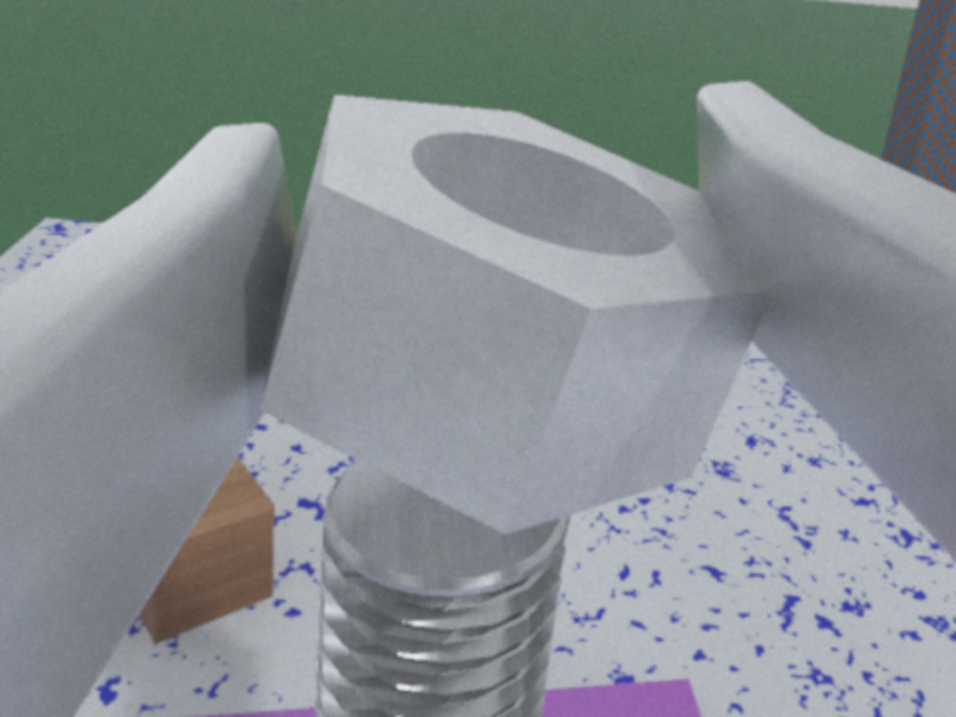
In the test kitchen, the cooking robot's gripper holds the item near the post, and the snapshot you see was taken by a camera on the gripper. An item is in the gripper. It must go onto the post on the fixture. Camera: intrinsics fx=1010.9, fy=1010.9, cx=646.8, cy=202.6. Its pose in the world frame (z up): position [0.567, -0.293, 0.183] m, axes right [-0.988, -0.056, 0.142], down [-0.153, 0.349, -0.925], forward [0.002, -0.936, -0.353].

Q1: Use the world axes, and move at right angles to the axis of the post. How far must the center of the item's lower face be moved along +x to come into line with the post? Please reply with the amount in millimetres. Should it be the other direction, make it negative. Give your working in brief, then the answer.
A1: Move right ≈ -1.8 mm, along [-0.99, -0.17, 0.00]
Move to the far side ≈ -3.3 mm, along [0.17, -0.99, 0.00]
x: -1.8 × -0.99 + -3.3 × 0.17 = 1.2 mm
So: +1.2
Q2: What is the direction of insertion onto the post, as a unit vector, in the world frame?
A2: [0.00, 0.00, -1.00]
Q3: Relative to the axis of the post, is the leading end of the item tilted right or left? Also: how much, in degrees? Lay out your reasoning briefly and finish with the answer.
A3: Leading end at [480, 378]
20 mm back along its center line: [544, 193]
If it were straight, that would be at [498, 185]
The difference has a component of 46.6 px right
At about 11.23 px/mm, that's 46.6 / 11.23 = 4.1 mm
Its upper end leans asin(4.1 / 20) = 12° that way, so its leading end points left
So: 12° left
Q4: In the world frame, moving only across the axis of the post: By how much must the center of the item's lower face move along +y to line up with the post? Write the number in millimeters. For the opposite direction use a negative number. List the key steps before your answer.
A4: Move right ≈ -1.8 mm, along [-0.99, -0.17, 0.00]
Move to the far side ≈ -3.3 mm, along [0.17, -0.99, 0.00]
y: -1.8 × -0.17 + -3.3 × -0.99 = 3.6 mm
So: +3.6
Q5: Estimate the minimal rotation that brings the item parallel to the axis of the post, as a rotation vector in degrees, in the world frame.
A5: [-3, 12, 0]
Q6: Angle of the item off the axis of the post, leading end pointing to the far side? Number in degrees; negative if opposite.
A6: -1
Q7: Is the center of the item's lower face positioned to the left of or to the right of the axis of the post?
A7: Right
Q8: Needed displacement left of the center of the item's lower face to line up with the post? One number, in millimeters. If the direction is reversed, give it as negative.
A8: +1.8
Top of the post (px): [449, 499]
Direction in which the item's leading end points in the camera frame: [-0.34, 0.89, 0.30]
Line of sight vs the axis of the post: 52°
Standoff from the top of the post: 11.6 mm
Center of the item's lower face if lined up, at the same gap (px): [458, 396]
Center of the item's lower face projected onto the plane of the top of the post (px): [470, 479]
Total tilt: 12°
